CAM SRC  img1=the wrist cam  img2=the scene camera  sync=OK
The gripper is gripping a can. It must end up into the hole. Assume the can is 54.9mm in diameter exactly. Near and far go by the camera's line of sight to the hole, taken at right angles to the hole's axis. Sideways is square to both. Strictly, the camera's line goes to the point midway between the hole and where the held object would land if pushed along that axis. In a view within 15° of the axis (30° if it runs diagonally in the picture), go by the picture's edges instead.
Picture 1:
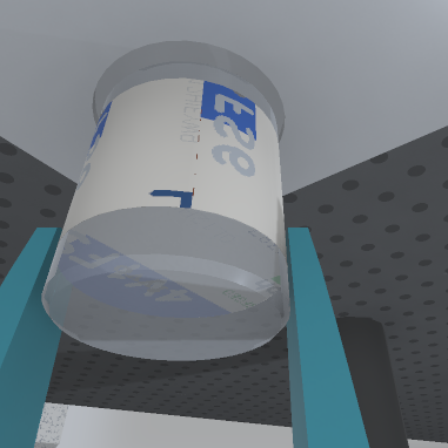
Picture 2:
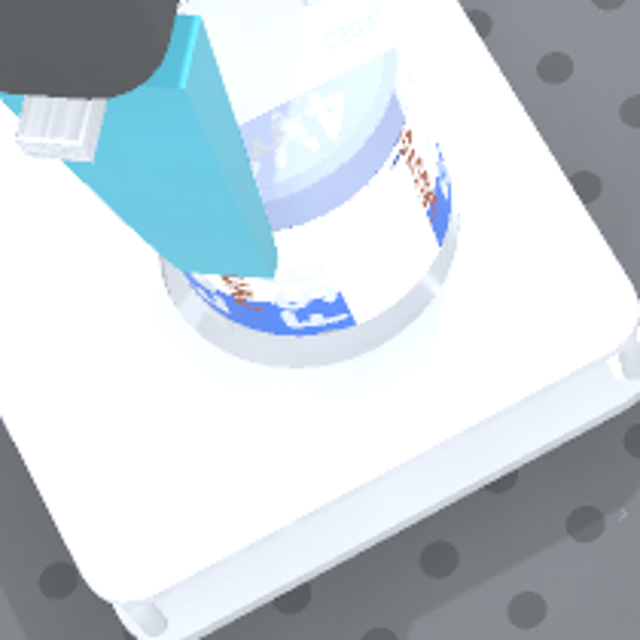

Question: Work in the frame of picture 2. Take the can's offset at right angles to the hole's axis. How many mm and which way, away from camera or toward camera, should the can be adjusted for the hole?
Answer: 1.3 mm away from the camera.
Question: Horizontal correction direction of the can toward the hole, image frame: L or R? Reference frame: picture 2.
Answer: L
